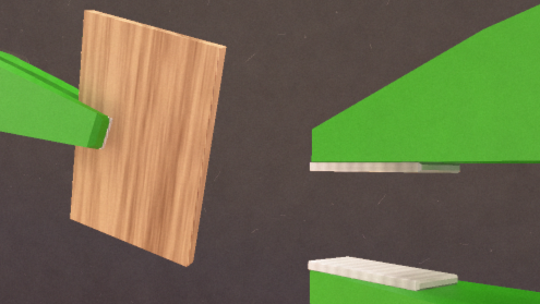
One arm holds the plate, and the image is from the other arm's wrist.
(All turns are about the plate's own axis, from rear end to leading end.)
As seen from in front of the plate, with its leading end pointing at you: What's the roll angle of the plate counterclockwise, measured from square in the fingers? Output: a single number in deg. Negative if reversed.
19
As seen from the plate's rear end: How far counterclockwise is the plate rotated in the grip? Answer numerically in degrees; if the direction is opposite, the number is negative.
-19
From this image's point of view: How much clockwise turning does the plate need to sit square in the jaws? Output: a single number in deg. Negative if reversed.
19
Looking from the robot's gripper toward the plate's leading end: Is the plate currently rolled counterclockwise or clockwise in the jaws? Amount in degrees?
clockwise, 19°
